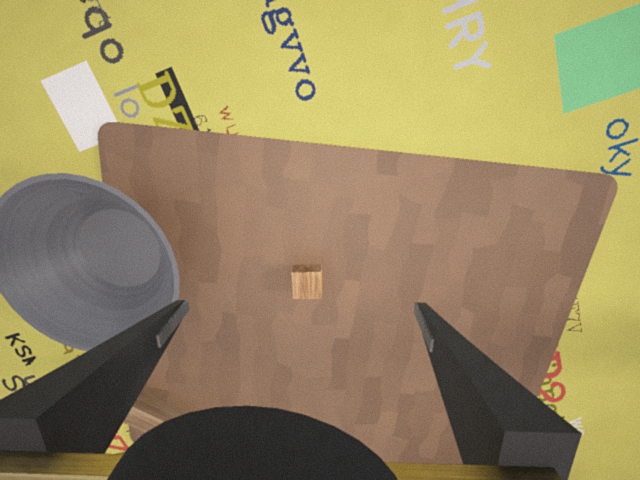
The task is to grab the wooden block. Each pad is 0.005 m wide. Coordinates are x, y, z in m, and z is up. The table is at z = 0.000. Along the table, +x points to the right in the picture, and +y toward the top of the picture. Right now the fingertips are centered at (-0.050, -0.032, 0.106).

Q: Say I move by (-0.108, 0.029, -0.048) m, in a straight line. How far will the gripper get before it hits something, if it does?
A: All the way
